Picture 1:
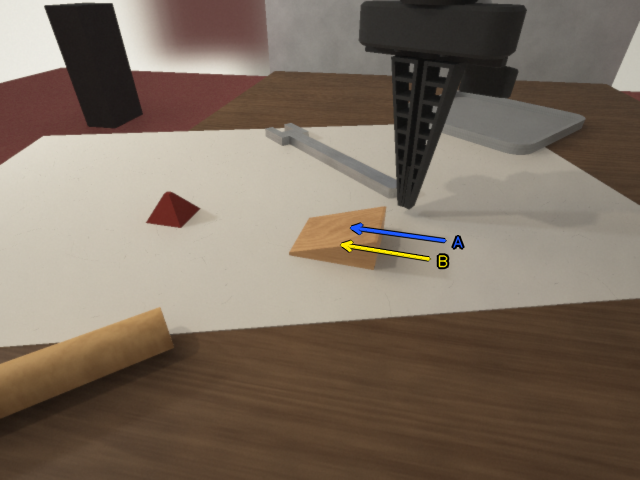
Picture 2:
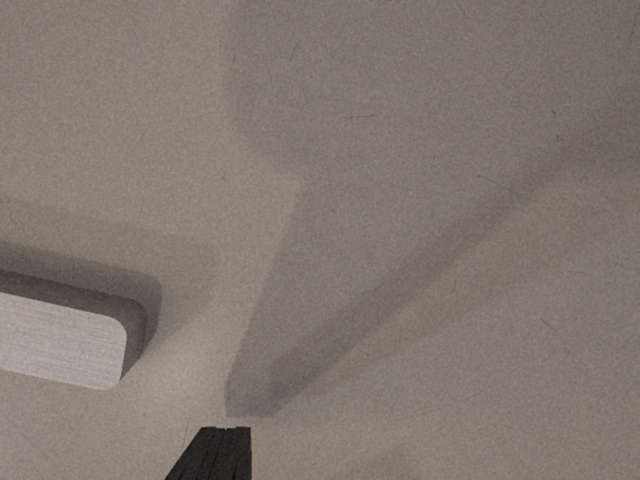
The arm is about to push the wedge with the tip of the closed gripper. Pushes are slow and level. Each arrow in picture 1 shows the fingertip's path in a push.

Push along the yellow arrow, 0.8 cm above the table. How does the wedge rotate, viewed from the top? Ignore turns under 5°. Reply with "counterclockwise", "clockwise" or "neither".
clockwise
